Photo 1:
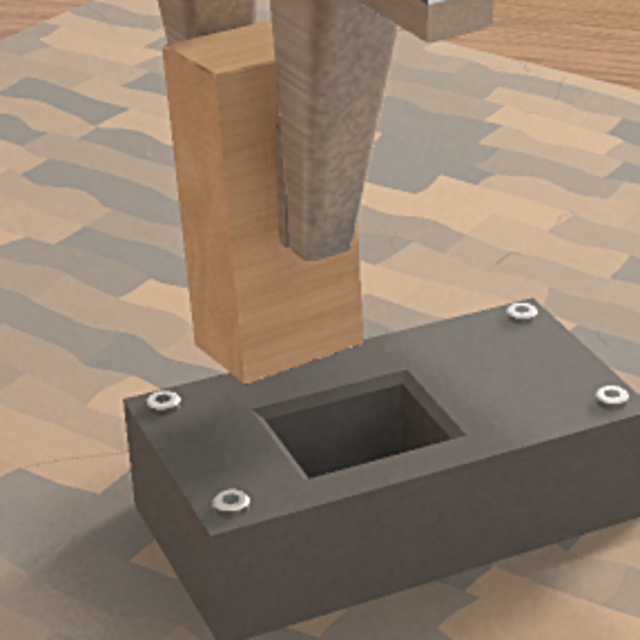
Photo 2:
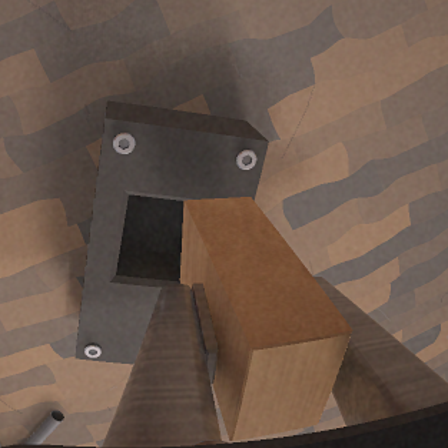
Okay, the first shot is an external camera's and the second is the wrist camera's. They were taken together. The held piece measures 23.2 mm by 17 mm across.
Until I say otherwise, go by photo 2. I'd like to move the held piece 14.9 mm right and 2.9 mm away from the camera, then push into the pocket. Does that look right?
Not yet. That move goes the wrong way. Swing the held piece's back end 3 degrees left, pivoting on its tip. Twist it 9 degrees clockwise, as seen from its back end. Shift the held piece 14.9 mm left and 2.9 mm away from the camera. Then push it straight in.
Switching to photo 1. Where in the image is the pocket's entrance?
[358, 422]
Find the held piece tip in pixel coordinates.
[279, 345]
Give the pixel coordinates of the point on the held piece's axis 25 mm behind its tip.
[268, 210]
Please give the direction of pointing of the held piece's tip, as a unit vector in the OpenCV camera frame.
[0.02, 0.86, 0.52]
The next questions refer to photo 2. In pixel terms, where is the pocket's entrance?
[157, 243]
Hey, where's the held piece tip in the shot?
[214, 239]
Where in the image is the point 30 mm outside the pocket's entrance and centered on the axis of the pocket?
[168, 308]
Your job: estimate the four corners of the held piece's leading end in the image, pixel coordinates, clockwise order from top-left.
[183, 199], [250, 196], [241, 274], [179, 279]
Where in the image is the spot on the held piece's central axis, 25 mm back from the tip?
[242, 296]
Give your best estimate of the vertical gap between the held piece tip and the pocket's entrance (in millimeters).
10.9
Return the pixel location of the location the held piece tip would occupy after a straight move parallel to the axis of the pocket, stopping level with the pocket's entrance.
[206, 220]
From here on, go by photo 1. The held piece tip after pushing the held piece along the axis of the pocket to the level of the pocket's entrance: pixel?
[282, 399]
